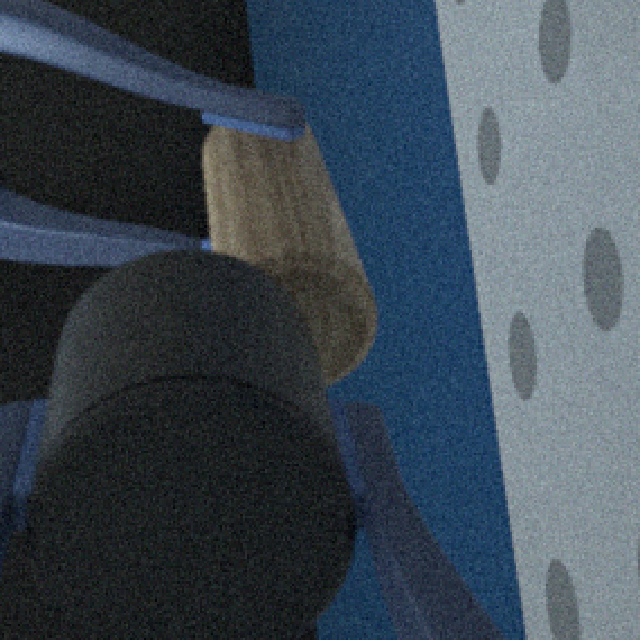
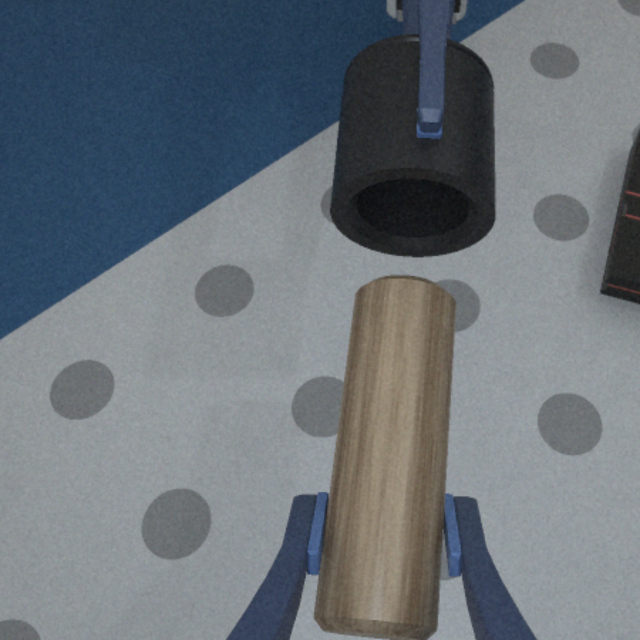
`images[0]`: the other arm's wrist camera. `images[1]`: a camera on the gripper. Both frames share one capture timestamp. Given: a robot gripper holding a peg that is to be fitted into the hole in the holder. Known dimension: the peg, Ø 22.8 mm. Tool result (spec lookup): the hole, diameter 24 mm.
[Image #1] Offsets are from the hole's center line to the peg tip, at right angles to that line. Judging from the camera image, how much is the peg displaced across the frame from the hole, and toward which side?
16 mm toward the right

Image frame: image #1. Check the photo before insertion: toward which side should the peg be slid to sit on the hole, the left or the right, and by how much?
The left, 16 mm

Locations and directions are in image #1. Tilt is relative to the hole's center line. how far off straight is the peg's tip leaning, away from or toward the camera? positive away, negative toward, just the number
+2°

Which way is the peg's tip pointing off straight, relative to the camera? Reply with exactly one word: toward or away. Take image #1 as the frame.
away

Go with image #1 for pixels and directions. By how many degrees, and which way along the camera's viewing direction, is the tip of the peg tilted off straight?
2° away from the camera
